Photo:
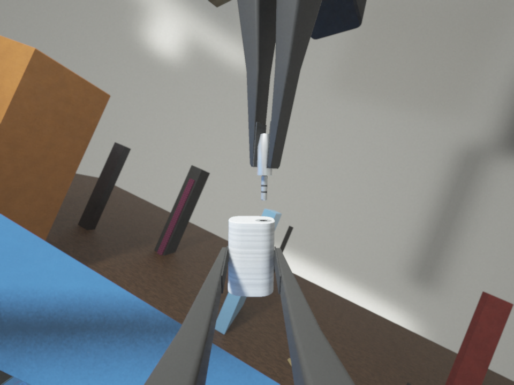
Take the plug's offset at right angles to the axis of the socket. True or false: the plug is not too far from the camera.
False
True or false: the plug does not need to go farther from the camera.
True
